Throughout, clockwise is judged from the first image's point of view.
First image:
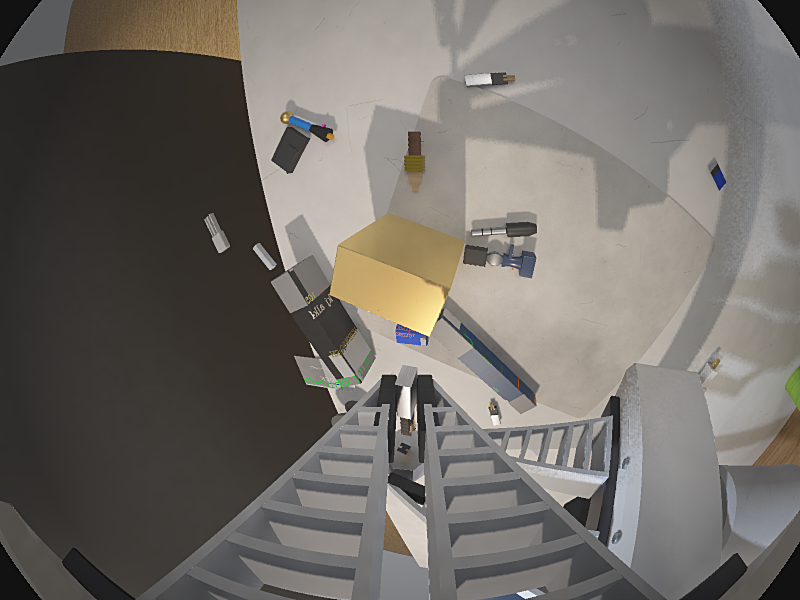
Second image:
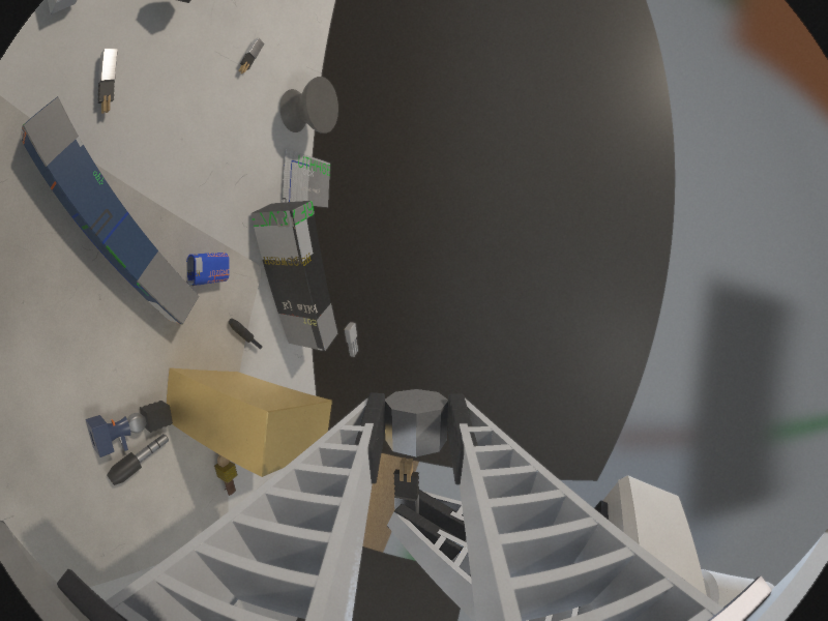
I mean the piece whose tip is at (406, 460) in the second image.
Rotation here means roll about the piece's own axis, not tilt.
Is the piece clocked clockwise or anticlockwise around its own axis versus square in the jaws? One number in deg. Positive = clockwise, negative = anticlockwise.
16
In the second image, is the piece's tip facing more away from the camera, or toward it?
Toward
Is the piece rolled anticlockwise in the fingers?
No
